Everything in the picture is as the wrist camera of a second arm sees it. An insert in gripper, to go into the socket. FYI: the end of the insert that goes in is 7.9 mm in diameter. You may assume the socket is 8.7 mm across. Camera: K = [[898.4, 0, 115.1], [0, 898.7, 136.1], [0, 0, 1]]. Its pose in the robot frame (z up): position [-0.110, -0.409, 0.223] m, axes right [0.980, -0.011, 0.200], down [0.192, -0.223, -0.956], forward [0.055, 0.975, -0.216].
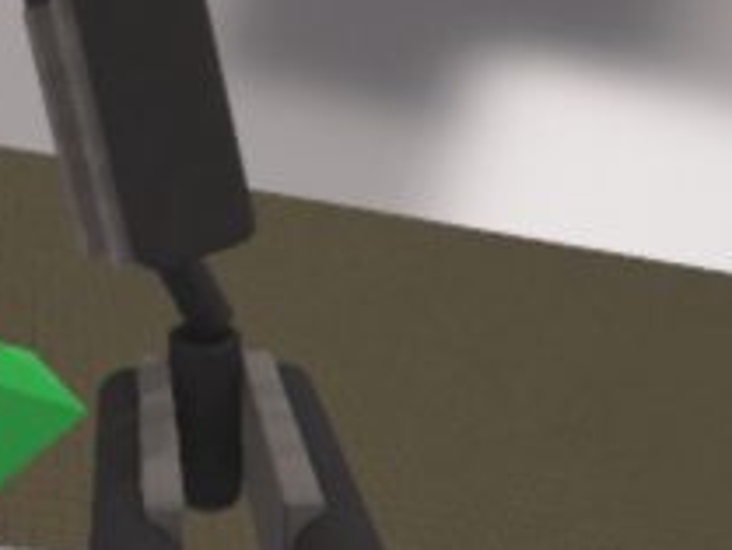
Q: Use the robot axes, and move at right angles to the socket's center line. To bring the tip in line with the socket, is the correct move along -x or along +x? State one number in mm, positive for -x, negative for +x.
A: 1.3
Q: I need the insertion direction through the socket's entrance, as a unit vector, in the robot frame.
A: [0.24, 0.00, -0.97]
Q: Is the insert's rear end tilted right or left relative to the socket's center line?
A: left
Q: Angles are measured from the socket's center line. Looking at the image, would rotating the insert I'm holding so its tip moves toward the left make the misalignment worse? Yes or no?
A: No
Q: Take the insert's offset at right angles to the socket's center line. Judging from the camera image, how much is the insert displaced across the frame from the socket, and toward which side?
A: 1.3 mm toward the right
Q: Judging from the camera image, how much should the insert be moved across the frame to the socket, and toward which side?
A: 1.3 mm toward the left
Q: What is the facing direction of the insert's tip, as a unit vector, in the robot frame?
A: [0.64, 0.10, -0.76]
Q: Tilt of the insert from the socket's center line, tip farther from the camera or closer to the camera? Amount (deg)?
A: 8.9 degrees farther
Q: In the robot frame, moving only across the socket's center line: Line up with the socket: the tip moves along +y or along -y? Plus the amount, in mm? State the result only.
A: 0.4 mm -y
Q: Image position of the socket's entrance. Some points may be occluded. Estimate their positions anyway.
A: (204, 333)
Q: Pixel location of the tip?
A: (212, 320)
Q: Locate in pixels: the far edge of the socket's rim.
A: (204, 321)
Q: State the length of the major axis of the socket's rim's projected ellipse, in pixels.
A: 54
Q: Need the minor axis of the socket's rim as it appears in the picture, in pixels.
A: 23
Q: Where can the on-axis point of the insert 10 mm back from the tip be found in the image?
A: (184, 272)
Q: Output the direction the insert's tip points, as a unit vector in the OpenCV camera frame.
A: [0.47, 0.83, 0.29]
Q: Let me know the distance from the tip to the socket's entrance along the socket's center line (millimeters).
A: 1.9
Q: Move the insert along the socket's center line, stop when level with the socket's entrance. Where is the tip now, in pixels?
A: (212, 331)
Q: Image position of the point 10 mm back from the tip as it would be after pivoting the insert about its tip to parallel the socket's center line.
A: (211, 262)
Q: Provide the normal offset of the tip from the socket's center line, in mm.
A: 1.4
